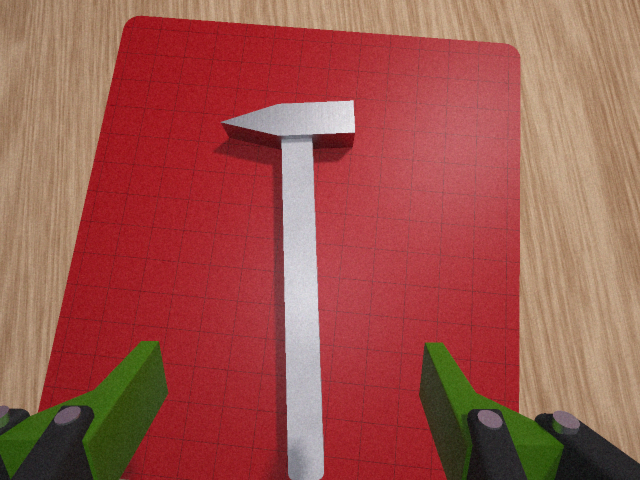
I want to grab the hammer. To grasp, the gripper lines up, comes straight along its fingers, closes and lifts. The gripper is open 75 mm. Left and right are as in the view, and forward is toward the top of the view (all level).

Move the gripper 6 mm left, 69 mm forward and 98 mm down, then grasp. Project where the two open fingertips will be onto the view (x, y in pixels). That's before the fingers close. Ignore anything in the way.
[235, 217] and [362, 217]

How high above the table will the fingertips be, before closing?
9 mm

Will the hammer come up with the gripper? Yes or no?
Yes

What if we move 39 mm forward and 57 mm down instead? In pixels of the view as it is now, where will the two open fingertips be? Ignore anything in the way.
[224, 260] and [385, 260]

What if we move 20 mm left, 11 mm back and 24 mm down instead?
[134, 388] and [347, 389]

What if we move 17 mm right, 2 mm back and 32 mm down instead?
[246, 359] and [446, 360]

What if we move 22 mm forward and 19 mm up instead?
[137, 290] and [436, 290]

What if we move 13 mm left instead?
[120, 368] and [376, 369]
